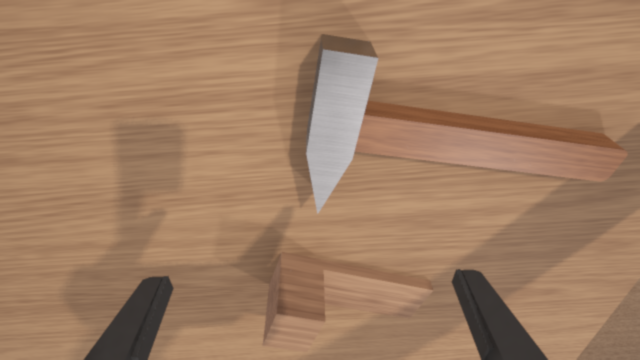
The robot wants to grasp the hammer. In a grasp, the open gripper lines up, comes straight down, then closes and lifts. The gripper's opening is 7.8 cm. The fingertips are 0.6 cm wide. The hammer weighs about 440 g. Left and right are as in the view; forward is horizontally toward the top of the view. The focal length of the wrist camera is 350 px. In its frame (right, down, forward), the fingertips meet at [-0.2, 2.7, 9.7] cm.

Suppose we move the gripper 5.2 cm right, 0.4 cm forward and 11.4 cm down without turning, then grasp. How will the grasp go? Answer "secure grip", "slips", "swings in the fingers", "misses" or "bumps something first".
bumps something first

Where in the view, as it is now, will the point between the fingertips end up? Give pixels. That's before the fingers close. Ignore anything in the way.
[409, 93]

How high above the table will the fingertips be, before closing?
1.1 cm
